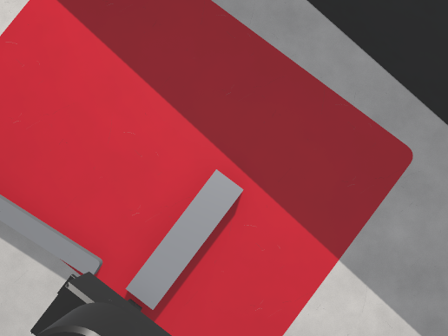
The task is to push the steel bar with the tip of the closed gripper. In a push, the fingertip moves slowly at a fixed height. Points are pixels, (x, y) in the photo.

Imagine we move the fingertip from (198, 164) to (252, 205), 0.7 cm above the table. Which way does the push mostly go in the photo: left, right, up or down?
right

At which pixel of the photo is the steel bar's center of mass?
(185, 238)

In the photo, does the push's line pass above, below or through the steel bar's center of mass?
Above it

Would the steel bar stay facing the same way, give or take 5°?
No
